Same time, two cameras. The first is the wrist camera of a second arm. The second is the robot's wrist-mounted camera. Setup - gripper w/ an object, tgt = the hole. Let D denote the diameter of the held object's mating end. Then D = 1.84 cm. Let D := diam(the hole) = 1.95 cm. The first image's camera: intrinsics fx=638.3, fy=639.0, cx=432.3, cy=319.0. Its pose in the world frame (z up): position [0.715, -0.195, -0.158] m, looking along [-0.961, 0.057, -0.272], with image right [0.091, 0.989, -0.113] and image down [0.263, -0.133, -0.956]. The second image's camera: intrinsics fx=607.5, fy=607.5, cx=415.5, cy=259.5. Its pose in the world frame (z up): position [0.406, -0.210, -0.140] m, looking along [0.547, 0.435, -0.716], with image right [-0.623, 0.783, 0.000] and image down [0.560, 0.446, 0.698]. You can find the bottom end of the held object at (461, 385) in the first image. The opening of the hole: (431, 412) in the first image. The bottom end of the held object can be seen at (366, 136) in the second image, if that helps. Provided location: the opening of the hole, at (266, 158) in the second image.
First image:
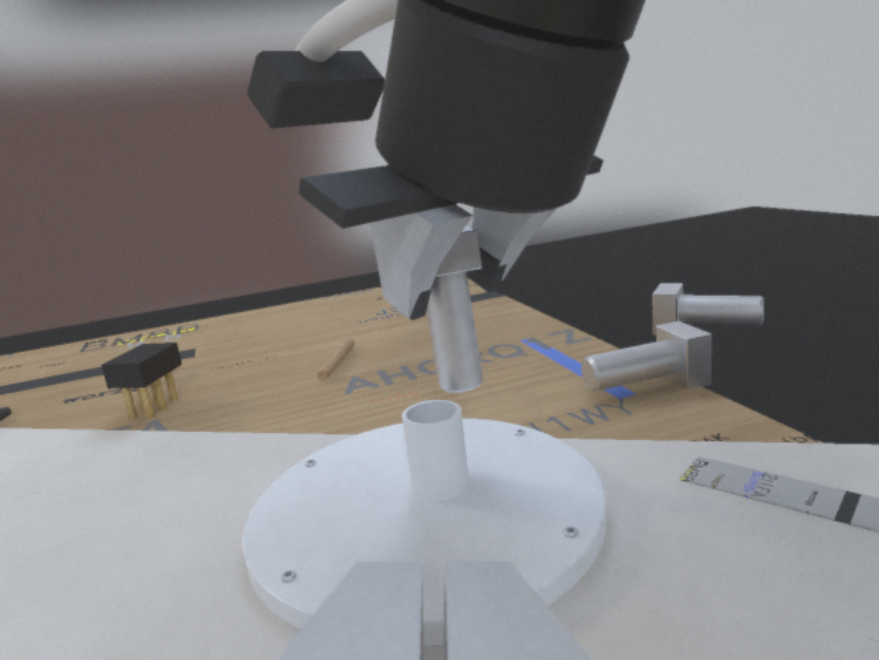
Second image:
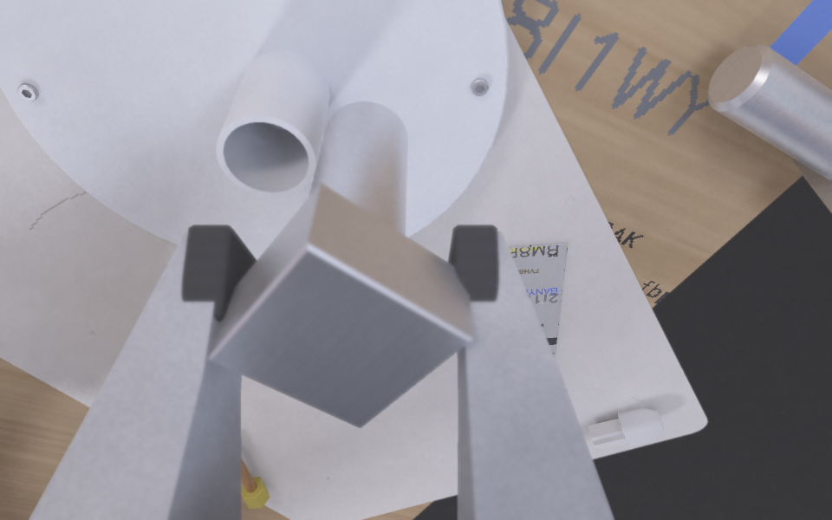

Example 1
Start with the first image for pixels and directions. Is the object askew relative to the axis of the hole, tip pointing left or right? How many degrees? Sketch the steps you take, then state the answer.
Tip at (461, 385)
50 mm back along its center line: (441, 266)
If it were straight, that would be at (449, 266)
The difference has a component of 7.1 px left
At about 2.56 px/mm, that's 7.1 / 2.56 = 2.8 mm
Its tail end leans asin(2.8 / 50) = 3° that way, so its tip points right
Final answer: Right, 3°

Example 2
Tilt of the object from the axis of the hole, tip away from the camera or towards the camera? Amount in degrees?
Towards, 3°

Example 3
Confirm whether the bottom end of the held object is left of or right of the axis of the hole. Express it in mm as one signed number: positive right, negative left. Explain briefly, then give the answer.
Tip at (461, 385), hole at (431, 412)
Gap along the axis ≈ 0.7 mm
Pushed straight in, it lands at (462, 387)
Its miss has a component of 33.1 px right
Scale that way ≈ 2.53 px/mm
Offset = 33.1 / 2.53 = 13.1 mm
Final answer: 13.1

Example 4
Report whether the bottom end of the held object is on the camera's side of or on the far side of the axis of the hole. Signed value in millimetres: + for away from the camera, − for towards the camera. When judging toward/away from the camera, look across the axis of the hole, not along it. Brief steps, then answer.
The first image: tip at (461, 385), hole at (431, 412)
The second image: tip at (366, 136), hole at (266, 158)
Let g be the gap along the axis, d the offset away from the first image's camera, and s the offset to the right in the first image
s ≈ 13.1 mm
In the first image it looks 8.9 mm out along the axis: 0.91 g + 0.41 d - 0.01 s = 8.9
In the second image it looks -11.7 mm out along the axis: 0.6 g - 0.75 d + 0.26 s = -11.7
Solving: g = 0.6 mm, d = 20.6 mm
Final answer: 20.6

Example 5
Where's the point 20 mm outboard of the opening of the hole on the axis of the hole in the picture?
(425, 362)

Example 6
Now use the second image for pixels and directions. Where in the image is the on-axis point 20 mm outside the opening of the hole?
(249, 214)

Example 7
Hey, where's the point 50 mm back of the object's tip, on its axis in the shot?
(346, 288)

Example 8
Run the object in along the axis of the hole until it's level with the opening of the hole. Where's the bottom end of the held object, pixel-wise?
(367, 134)

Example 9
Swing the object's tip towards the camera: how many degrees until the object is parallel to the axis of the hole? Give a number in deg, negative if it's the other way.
4

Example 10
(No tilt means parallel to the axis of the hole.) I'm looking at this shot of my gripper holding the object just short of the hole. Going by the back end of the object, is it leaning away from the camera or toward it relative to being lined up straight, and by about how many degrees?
Toward the camera, 4°
